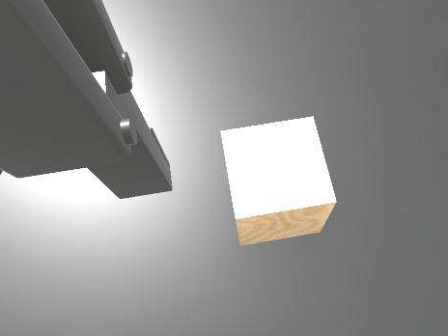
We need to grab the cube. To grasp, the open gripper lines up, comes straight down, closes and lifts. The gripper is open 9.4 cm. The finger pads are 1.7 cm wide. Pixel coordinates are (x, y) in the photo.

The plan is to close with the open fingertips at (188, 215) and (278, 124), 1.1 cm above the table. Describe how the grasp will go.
It slips out as the fingers close.
